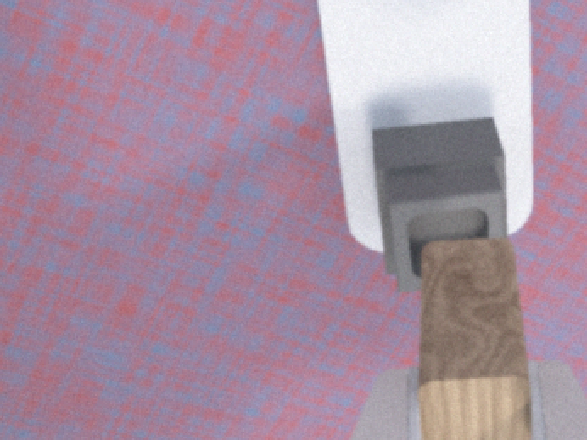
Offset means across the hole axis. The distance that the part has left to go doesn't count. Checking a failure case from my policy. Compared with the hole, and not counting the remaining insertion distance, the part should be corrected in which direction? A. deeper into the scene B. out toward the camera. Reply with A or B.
A

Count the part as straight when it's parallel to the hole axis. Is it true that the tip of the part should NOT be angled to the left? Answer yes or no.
no

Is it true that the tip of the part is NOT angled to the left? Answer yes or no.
yes
